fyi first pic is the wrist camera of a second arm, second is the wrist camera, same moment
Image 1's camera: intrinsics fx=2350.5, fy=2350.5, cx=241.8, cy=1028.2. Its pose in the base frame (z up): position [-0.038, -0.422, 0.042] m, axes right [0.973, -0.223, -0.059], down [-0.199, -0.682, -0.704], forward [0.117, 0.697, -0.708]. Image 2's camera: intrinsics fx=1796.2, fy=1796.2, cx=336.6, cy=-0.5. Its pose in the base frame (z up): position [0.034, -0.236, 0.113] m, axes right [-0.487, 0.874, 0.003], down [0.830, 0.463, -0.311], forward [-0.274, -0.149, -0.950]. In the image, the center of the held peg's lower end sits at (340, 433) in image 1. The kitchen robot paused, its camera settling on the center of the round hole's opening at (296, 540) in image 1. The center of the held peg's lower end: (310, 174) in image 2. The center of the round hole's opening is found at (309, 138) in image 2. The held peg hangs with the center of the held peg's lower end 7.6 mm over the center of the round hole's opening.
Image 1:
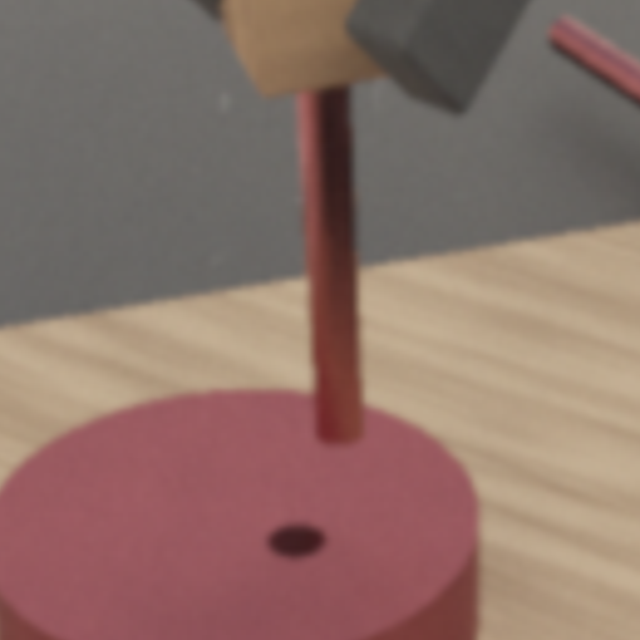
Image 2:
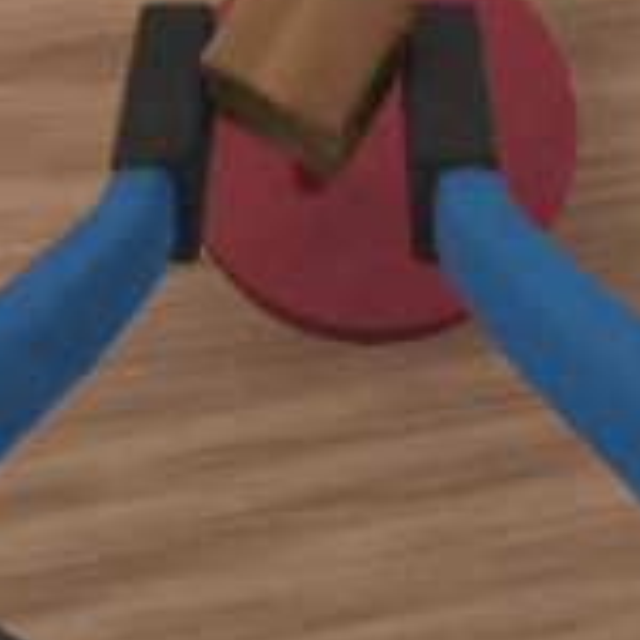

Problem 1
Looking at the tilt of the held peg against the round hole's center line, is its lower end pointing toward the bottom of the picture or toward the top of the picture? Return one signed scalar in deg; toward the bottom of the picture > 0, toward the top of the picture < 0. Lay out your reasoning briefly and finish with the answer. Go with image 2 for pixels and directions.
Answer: Lower end at (310, 174)
30 mm back along its center line: (310, 91)
If it were straight, that would be at (306, 95)
The difference has a component of 3.2 px toward the top of the picture
At about 11.69 px/mm, that's 3.2 / 11.69 = 0.3 mm
Its upper end leans asin(0.3 / 30) = 1° that way, so its lower end points toward the bottom of the picture
Final answer: +1
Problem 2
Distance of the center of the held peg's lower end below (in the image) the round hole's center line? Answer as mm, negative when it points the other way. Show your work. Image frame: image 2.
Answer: Lower end at (310, 174), round hole at (309, 138)
Gap along the axis ≈ 7.6 mm
Pushed straight in, it lands at (311, 190)
Its miss has a component of 52.3 px toward the bottom of the picture
Scale that way ≈ 9.5 px/mm
Offset = 52.3 / 9.5 = 5.5 mm
Final answer: +5.5
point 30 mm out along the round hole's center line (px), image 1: (279, 196)
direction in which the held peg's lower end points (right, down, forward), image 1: [0.07, 0.70, 0.71]
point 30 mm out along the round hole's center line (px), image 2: (306, 57)
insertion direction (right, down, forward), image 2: [0.00, 0.31, 0.95]
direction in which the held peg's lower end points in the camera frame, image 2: [-0.01, 0.32, 0.95]
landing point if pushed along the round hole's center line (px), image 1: (342, 512)
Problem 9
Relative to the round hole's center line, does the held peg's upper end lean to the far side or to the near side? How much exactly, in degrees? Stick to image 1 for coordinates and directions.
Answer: 0 degrees
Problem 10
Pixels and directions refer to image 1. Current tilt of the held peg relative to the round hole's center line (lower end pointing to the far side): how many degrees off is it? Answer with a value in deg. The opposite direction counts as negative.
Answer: 0
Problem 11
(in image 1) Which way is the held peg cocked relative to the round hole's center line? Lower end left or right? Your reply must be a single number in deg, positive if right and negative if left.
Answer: +1
